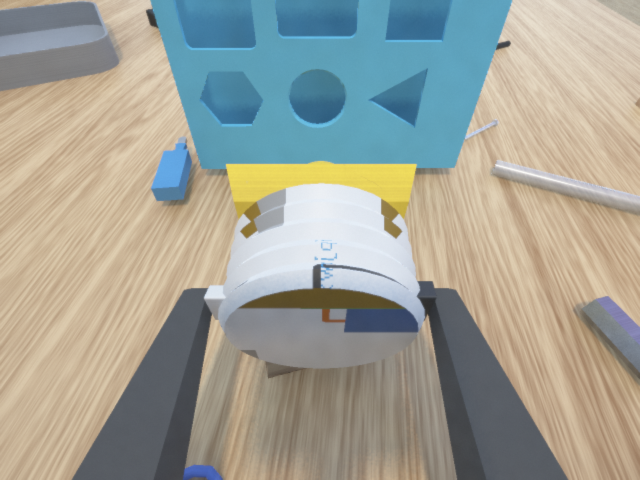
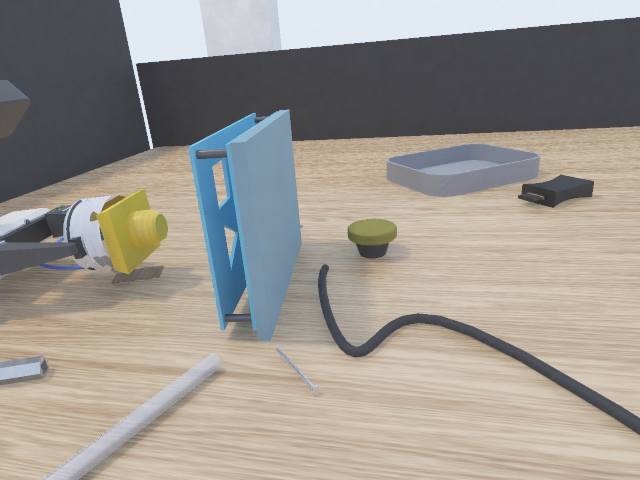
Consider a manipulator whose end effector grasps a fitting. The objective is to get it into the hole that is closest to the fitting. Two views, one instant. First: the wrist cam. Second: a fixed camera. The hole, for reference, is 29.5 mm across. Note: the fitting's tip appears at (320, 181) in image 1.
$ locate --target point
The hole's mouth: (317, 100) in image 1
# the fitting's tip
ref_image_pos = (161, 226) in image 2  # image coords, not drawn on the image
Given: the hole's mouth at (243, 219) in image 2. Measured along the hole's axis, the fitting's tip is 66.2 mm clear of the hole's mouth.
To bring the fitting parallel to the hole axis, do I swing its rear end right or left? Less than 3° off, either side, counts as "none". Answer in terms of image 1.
none

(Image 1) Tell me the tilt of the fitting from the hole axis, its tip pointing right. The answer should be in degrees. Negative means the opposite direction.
0

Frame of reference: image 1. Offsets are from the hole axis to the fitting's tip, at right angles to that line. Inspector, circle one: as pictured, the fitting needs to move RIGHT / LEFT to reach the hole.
Left

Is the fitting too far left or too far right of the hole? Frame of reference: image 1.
right

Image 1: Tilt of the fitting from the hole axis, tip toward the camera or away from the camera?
Toward

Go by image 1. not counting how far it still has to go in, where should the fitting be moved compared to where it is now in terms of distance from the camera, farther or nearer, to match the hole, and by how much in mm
nearer, 2.2 mm

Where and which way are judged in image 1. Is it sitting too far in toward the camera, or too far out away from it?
Too far out away from it
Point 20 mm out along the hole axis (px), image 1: (317, 119)
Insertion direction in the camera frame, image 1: [-0.01, -0.73, 0.68]
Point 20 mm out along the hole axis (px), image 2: (218, 221)
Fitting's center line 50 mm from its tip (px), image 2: (103, 233)
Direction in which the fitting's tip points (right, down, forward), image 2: [0.98, -0.10, -0.15]
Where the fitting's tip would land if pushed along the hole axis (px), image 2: (243, 223)
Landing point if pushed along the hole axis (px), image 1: (319, 104)

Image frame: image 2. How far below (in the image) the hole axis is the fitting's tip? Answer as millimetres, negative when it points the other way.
2.5
